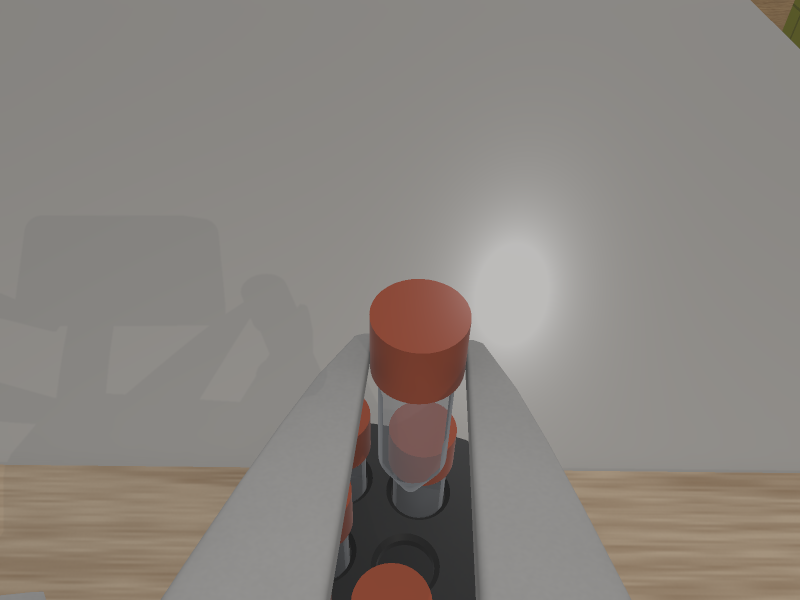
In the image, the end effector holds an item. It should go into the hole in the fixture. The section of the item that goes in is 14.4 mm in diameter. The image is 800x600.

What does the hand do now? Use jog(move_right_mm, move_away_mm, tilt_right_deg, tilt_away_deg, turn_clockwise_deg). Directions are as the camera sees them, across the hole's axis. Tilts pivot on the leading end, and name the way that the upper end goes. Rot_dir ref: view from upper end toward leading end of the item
jog(-0.1, 0.0, 0, 0, 0)
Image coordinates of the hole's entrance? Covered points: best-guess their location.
(405, 565)
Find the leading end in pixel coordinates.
(410, 484)
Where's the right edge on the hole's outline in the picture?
(434, 567)
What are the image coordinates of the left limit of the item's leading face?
(402, 484)
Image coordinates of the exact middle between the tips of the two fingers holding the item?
(418, 344)
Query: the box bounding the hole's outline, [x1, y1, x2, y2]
[376, 538, 434, 594]
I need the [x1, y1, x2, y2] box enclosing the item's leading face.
[402, 477, 418, 492]
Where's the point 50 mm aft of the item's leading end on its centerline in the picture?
(419, 336)
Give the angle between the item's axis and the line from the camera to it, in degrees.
30°
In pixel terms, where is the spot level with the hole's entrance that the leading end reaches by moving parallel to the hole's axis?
(405, 565)
